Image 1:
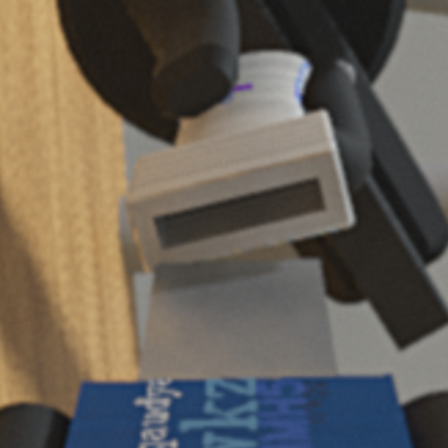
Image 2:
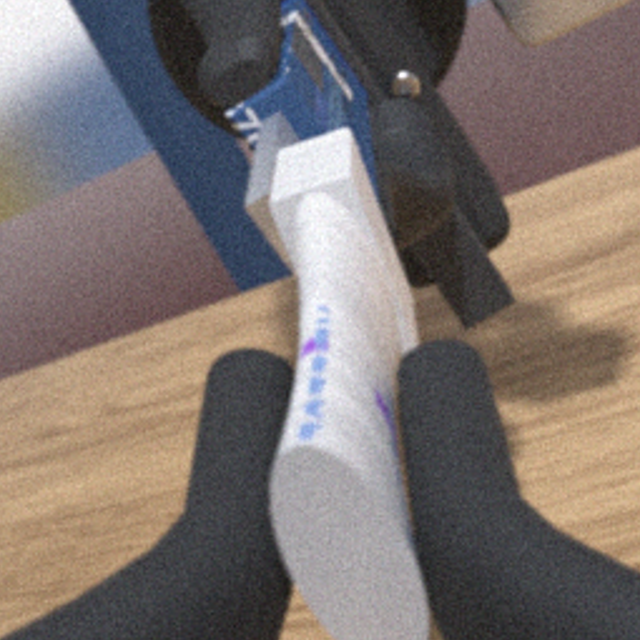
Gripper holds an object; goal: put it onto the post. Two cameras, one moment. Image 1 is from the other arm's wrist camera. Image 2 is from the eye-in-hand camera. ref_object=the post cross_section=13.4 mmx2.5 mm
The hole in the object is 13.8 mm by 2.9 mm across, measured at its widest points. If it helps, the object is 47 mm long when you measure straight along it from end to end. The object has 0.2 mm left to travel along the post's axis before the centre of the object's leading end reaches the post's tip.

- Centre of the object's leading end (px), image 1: [239, 213]
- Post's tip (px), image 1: [237, 275]
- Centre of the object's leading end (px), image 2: [346, 226]
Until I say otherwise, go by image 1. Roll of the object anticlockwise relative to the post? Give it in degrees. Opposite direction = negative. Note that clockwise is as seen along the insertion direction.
-13
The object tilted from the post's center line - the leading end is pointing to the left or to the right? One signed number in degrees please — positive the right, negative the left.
0
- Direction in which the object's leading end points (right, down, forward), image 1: [0.02, 0.36, -0.93]
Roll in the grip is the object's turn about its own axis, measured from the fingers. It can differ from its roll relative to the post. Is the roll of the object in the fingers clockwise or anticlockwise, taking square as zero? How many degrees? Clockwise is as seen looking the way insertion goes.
Anticlockwise, 17°
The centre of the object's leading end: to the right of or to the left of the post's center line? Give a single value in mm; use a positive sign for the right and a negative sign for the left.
0
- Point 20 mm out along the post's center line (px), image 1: [237, 197]
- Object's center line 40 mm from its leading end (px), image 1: [239, 97]
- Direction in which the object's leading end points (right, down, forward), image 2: [-0.03, -0.35, 0.94]
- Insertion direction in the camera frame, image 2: [-0.04, -0.35, 0.94]
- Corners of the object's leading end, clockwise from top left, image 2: [276, 150], [348, 125], [413, 298], [344, 320]
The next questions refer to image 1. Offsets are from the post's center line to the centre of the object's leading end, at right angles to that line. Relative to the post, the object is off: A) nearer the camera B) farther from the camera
A
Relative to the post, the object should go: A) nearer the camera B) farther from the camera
B
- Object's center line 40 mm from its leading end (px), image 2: [351, 489]
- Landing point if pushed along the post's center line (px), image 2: [346, 225]
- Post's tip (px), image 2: [298, 257]
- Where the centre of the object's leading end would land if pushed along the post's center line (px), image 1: [239, 214]
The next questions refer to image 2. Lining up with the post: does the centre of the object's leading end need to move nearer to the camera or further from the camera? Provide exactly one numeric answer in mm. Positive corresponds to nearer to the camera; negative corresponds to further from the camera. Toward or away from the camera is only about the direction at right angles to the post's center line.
-3
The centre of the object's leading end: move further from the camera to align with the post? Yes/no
Yes
